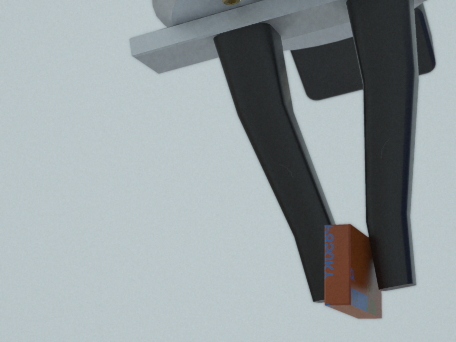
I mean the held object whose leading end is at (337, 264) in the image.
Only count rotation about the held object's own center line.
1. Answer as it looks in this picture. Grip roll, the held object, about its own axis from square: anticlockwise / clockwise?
Clockwise
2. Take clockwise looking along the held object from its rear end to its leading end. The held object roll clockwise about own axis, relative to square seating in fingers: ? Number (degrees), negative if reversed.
-10
